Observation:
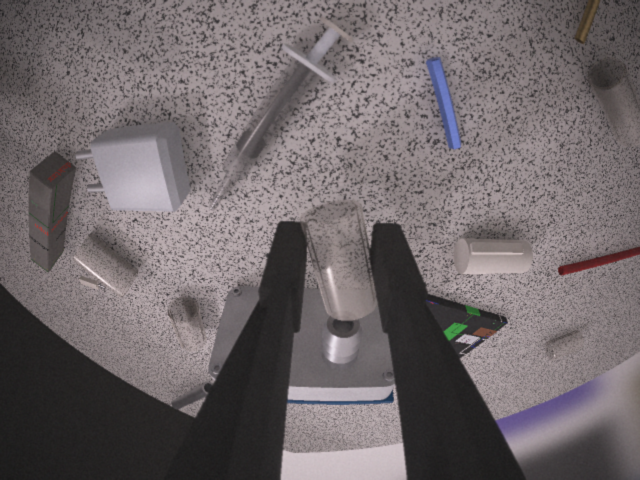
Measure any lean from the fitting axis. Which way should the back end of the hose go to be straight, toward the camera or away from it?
Toward the camera, by 13.4°.
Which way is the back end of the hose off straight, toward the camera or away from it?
Away from the camera, by 13.4°.
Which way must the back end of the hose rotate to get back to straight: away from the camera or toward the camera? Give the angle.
Toward the camera, 13.4°
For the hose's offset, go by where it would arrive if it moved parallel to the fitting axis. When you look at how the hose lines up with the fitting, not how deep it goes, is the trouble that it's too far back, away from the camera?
Yes
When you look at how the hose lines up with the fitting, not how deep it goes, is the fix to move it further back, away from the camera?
No
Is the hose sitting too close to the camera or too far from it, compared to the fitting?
Too far
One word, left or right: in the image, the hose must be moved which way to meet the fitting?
left
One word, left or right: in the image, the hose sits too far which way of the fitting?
right
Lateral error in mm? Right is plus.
2.4 mm
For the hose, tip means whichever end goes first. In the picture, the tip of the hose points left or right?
right
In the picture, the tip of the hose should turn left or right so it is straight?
left
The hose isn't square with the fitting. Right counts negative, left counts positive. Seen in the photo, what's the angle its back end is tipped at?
16.2°
